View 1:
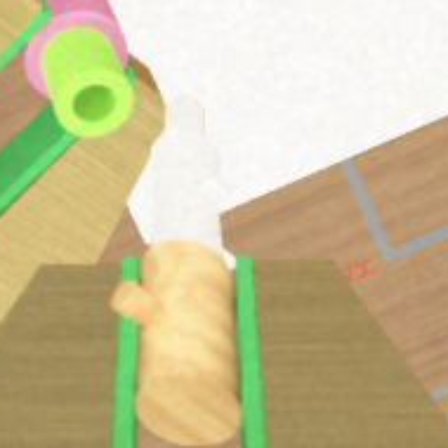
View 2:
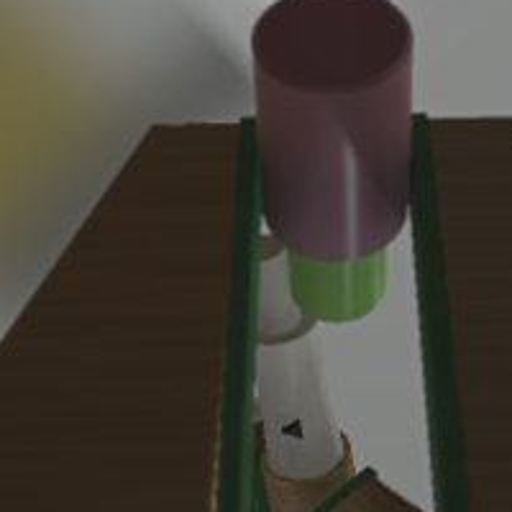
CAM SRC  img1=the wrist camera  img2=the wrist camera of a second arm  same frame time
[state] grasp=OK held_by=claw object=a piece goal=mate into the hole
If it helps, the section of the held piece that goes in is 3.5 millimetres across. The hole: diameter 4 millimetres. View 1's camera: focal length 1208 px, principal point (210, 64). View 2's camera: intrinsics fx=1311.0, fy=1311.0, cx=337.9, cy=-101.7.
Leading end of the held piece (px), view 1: (185, 109)
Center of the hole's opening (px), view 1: (94, 103)
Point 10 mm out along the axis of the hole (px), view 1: (118, 166)
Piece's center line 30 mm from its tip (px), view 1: (188, 364)
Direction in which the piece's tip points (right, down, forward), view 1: [-0.02, -0.56, 0.83]
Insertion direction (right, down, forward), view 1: [-0.28, -0.49, 0.82]
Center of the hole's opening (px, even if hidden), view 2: (337, 282)
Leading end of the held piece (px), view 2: (263, 247)
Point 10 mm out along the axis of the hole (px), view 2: (338, 365)
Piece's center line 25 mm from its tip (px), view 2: (313, 488)
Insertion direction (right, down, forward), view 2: [-0.01, -0.81, -0.58]
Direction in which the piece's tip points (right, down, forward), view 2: [-0.15, -0.91, -0.38]
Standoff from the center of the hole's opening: 3 mm
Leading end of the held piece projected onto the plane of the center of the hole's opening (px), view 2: (261, 225)
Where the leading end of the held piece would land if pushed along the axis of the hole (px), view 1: (178, 94)
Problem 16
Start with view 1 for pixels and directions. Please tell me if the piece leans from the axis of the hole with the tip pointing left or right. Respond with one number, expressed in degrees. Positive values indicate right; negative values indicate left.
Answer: 14.9
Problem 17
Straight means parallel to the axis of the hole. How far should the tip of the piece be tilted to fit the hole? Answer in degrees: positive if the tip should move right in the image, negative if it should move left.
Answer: -14.9°
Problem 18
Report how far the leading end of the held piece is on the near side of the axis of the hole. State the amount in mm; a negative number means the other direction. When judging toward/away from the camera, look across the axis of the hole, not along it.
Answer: -3
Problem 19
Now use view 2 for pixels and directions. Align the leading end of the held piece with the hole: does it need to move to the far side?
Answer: No
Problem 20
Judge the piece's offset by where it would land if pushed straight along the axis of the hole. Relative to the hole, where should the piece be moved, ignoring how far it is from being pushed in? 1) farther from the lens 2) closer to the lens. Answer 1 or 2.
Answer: 2
